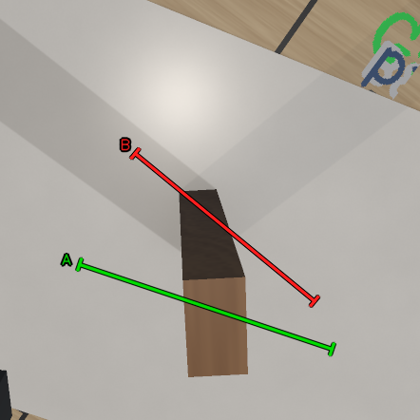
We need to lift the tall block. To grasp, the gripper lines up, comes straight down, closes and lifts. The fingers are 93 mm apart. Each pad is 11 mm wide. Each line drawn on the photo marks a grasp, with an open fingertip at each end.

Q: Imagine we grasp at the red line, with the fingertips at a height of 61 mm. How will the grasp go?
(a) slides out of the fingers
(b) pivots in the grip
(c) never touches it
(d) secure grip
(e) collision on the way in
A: a
